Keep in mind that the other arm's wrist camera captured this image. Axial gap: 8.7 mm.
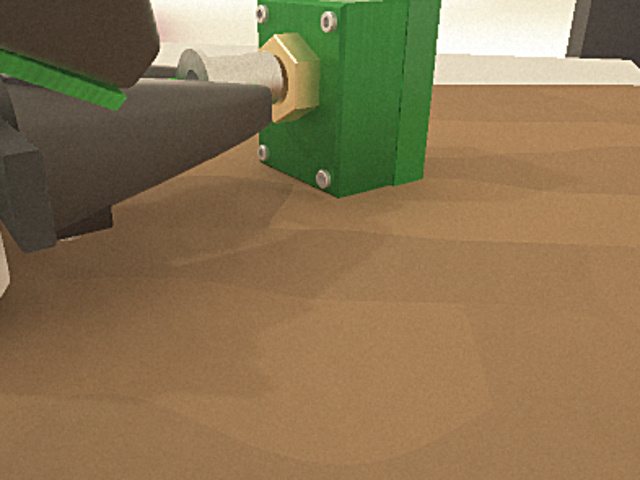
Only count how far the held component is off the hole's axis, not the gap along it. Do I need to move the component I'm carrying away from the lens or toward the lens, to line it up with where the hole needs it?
I need to move it away from the lens.
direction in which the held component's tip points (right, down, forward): [0.85, -0.23, 0.48]
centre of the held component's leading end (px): (267,78)
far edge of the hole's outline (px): (261,82)
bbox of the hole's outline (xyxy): [260, 54, 288, 105]
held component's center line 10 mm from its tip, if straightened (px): (238,82)
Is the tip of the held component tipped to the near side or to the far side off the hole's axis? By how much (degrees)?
0°
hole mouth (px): (274,80)
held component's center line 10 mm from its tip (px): (238,82)
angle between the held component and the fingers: 0°
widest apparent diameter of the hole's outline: 51 px
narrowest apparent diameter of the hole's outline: 27 px
